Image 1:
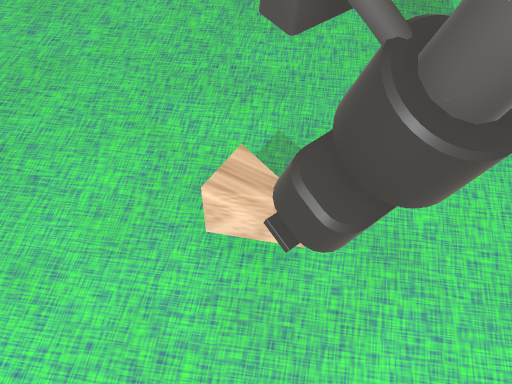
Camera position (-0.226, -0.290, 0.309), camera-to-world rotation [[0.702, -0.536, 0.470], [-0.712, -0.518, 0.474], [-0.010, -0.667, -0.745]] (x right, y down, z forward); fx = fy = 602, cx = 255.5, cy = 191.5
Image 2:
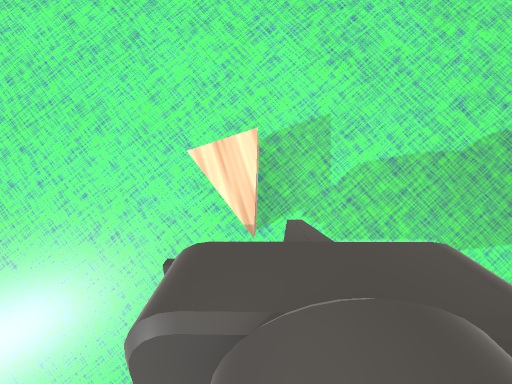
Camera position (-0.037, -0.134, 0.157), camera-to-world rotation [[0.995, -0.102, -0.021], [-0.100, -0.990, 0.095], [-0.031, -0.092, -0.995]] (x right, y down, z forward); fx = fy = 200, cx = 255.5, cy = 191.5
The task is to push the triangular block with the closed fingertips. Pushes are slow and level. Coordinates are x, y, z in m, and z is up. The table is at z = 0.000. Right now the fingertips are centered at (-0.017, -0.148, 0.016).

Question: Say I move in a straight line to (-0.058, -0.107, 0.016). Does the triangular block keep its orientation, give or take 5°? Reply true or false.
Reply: false

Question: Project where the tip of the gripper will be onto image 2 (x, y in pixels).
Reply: (229, 175)
